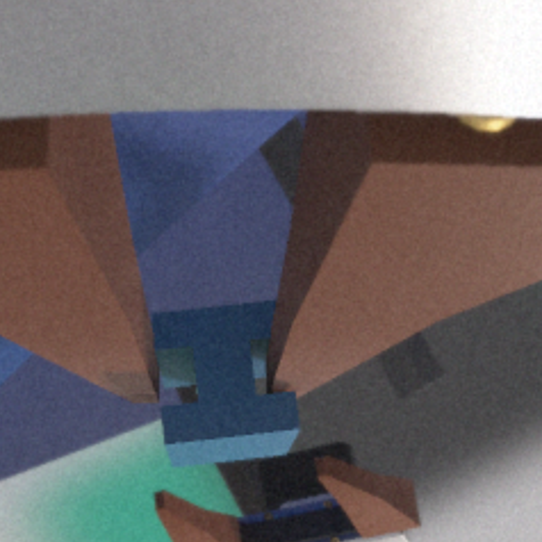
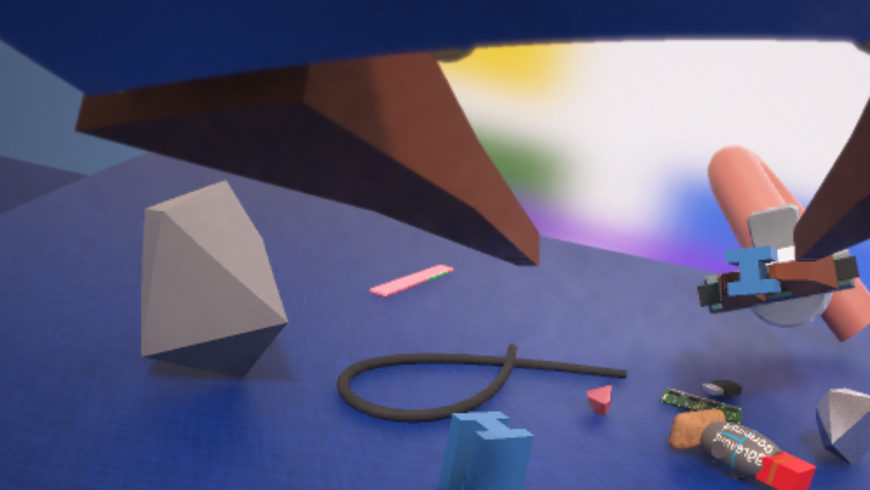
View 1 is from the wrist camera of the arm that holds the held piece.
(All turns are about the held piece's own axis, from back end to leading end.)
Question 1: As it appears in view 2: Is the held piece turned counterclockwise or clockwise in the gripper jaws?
Clockwise

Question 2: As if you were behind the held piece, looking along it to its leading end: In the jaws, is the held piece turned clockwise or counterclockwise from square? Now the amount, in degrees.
Counterclockwise, 6°

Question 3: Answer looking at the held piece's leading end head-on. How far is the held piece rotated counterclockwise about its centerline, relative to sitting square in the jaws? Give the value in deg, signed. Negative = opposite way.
-6
